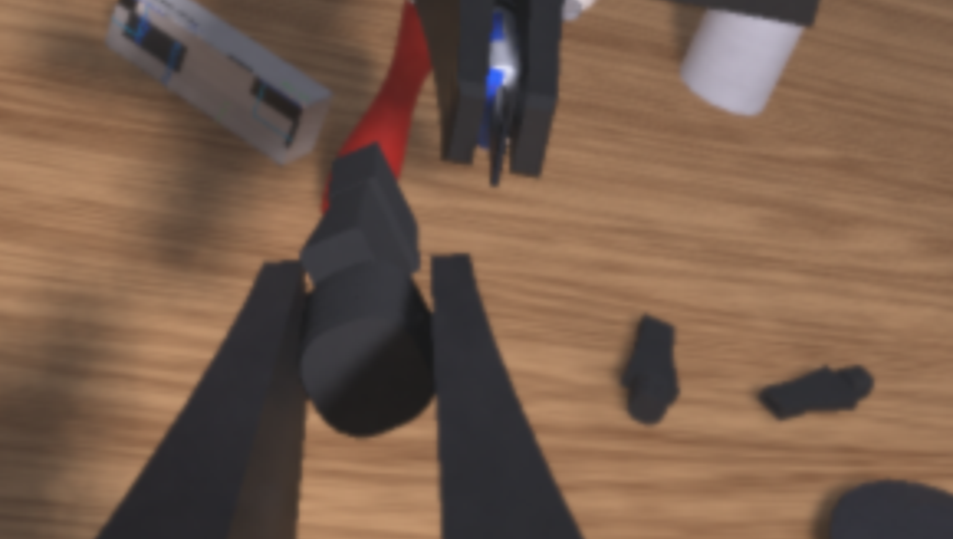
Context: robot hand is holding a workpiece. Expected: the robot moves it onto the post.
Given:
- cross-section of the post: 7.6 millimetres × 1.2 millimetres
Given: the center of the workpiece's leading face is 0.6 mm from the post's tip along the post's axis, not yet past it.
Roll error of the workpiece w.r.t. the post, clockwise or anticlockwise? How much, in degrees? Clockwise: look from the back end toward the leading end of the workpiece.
Anticlockwise, 35°

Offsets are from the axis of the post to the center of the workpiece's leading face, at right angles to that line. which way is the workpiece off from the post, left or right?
left

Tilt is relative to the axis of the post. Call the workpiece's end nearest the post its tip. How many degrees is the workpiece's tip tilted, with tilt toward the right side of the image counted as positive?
-2°

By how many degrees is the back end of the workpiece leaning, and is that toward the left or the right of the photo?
2°, toward the right.

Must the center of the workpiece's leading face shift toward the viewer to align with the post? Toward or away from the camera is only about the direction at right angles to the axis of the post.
Yes

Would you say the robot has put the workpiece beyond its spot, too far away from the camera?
Yes

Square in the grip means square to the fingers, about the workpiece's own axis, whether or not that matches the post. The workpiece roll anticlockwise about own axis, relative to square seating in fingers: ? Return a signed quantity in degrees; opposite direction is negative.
22
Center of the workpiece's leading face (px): (375, 194)
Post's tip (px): (499, 160)
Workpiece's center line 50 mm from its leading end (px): (367, 360)
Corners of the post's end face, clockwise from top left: (500, 131), (509, 132), (498, 188), (488, 187)
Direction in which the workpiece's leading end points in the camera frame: [-0.02, -0.21, 0.98]
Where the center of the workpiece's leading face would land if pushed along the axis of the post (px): (376, 192)
